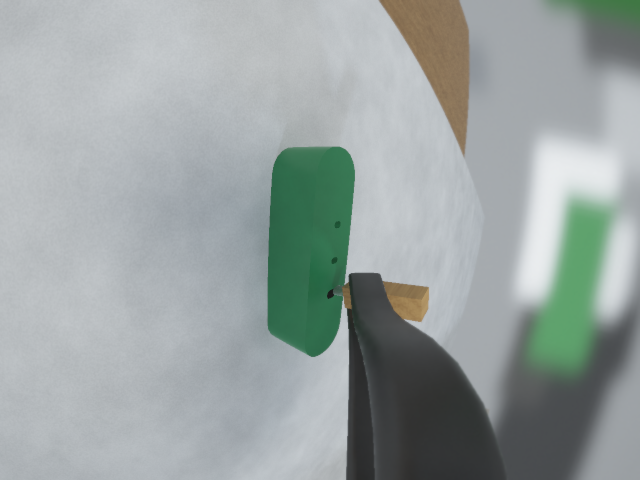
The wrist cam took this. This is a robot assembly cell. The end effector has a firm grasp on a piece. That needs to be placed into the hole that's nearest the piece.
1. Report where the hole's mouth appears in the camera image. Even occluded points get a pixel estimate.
(331, 293)
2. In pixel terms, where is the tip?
(336, 289)
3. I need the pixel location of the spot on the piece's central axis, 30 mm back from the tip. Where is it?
(401, 300)
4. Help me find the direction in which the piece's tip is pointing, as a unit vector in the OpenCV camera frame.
[-0.81, -0.06, 0.59]
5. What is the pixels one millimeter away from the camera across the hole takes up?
1.2
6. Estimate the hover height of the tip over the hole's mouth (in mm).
1.2 mm
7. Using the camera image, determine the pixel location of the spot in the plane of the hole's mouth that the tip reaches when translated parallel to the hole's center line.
(333, 289)
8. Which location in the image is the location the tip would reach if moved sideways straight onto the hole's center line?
(333, 294)
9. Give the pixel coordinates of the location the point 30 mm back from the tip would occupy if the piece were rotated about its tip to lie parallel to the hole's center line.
(399, 311)
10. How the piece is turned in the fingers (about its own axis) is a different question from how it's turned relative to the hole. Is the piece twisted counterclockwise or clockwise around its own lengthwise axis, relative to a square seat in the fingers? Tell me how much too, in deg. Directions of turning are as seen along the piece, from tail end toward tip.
Unclear from this view: probably between 20 deg clockwise and 17 deg counterclockwise. A closer look or another angle would help.
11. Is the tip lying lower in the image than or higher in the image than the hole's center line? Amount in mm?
higher, 2.3 mm
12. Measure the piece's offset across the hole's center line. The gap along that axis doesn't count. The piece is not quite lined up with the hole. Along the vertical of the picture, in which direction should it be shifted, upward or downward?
Downward
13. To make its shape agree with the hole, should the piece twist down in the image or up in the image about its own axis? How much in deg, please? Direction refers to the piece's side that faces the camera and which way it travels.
Can't tell exactly from this view: probably between 38 deg up and 1 deg up. A closer look or another angle would help.
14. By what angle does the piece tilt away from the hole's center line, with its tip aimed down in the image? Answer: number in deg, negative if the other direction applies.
8
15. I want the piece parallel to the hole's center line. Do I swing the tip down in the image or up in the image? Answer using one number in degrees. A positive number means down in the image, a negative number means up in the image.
-8
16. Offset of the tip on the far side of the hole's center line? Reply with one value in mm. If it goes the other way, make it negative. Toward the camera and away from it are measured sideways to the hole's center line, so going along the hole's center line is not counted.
0.7
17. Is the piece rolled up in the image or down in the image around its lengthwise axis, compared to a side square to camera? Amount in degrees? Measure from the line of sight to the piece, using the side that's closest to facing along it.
Hard to tell from this view: probably between 16 deg down and 53 deg down. I'd look again from closer, or from another side.
